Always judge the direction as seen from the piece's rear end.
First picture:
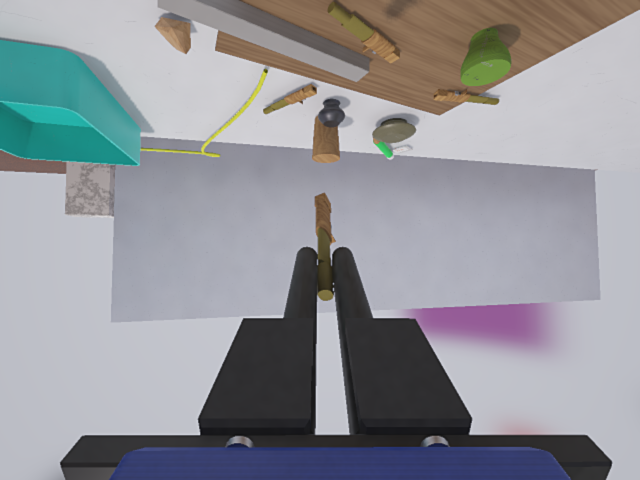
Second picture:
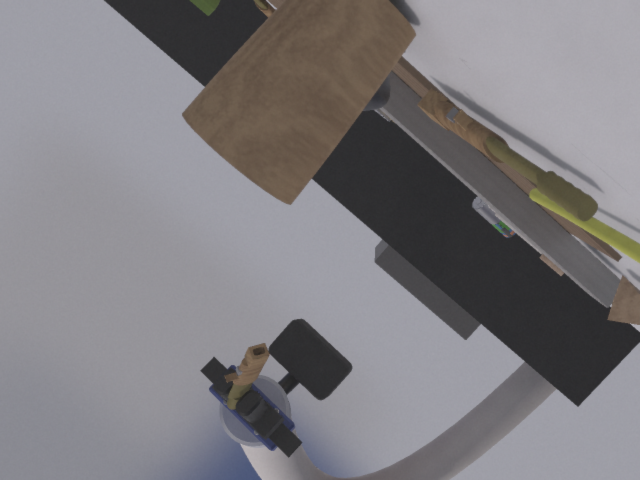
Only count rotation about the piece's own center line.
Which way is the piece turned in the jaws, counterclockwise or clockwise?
Counterclockwise
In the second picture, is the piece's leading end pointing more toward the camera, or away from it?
Toward
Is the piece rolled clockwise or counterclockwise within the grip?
Counterclockwise
